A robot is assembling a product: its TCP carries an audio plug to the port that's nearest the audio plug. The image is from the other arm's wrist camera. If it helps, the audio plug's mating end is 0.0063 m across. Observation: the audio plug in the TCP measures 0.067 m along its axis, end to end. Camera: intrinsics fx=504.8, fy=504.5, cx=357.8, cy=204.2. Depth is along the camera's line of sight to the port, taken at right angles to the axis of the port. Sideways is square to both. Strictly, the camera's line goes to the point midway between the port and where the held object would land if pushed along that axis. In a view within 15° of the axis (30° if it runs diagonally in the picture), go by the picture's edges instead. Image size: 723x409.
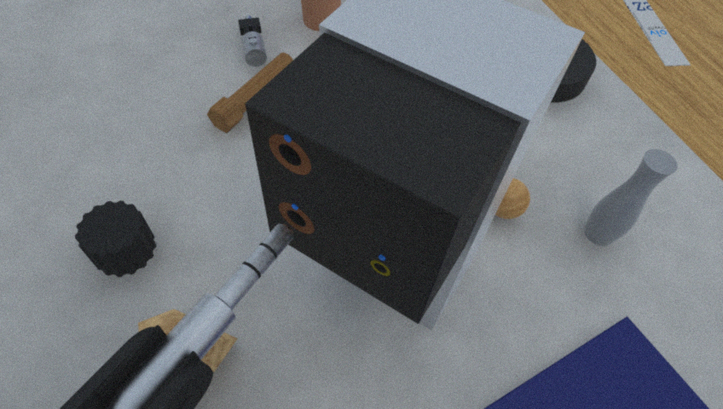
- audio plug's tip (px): (287, 229)
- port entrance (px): (296, 218)
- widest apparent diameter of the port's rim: 24 px
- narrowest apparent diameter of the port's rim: 10 px
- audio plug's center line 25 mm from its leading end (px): (232, 292)
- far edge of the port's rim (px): (293, 221)
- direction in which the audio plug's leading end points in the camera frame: [0.52, -0.66, 0.54]

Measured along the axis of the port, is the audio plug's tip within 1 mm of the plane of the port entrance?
no
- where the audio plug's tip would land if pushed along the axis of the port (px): (293, 222)

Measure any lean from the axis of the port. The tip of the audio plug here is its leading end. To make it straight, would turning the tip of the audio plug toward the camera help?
Yes

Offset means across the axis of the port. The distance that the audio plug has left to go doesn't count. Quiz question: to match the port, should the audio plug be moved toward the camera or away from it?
Toward it

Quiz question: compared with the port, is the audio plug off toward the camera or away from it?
Away from it
